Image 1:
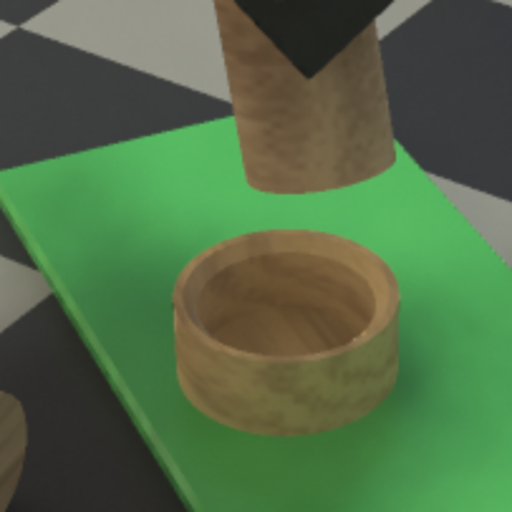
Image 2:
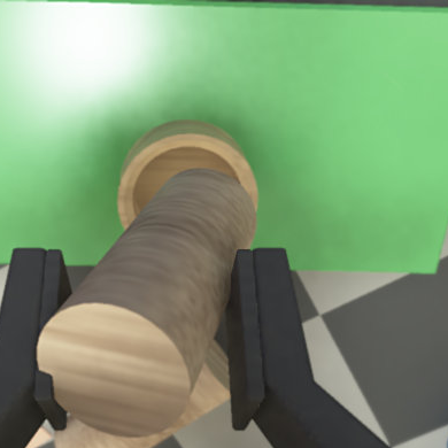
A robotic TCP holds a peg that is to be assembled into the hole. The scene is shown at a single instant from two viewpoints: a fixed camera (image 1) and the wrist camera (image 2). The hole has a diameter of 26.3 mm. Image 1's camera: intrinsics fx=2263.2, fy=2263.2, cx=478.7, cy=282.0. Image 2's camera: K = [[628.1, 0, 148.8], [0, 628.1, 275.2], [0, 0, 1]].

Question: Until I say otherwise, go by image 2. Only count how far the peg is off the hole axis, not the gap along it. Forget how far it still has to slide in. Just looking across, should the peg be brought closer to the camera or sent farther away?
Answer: farther away
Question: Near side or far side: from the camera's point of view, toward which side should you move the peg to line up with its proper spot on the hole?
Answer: Far side
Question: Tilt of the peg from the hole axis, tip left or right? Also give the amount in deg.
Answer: right, 18°
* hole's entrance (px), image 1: (286, 293)
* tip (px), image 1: (321, 167)
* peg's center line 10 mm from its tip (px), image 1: (309, 100)
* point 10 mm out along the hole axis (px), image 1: (285, 237)
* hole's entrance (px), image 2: (187, 203)
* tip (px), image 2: (203, 218)
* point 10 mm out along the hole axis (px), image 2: (190, 219)
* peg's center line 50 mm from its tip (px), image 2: (119, 360)
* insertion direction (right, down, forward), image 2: [0.00, -0.46, 0.89]
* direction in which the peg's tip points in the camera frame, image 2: [0.30, -0.46, 0.83]
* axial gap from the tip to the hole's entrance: 22 mm
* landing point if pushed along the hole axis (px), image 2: (196, 183)
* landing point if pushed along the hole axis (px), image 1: (322, 291)
